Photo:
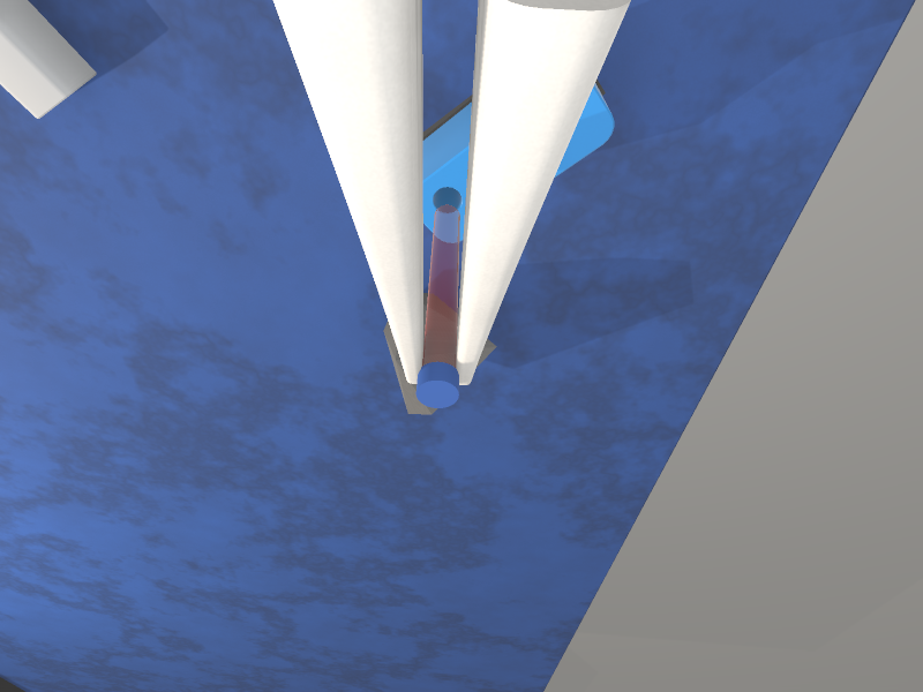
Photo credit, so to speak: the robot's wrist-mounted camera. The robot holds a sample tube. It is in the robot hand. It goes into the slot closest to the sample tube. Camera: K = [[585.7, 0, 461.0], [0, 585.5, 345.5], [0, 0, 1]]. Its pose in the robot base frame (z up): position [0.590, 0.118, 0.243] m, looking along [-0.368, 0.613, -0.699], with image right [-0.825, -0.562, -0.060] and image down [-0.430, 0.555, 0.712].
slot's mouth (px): [447, 200]
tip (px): [447, 214]
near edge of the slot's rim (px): [447, 187]
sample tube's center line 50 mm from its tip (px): [443, 290]
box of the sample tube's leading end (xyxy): [435, 204, 458, 224]
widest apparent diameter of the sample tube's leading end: 23 px
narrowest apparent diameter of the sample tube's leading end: 20 px
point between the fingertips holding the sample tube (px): [439, 369]
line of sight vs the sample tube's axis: 32 deg
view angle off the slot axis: 28 deg
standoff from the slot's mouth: 16 mm
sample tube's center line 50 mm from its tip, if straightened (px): [446, 286]
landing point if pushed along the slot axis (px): [447, 196]
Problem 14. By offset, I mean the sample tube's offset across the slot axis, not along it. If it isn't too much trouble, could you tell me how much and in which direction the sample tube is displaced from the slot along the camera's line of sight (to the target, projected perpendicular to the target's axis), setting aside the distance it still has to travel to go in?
2 mm toward the camera
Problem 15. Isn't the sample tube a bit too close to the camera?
Yes
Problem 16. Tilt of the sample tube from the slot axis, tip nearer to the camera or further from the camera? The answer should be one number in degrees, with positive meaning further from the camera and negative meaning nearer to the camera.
-2
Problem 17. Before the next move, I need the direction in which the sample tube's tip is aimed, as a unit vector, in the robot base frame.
[0.03, 0.04, -1.00]
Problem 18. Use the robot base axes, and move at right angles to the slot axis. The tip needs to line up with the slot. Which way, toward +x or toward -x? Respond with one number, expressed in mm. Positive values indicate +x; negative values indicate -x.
-1
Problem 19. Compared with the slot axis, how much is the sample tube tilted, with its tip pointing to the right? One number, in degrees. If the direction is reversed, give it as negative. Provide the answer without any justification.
1
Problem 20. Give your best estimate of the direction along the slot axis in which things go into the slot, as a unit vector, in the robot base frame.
[0.03, 0.09, -1.00]
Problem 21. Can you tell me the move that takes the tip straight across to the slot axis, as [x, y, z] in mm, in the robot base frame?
[-1.2, 1.8, 0.1]
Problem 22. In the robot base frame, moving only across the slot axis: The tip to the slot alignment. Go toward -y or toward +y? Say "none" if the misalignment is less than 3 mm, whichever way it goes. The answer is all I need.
none
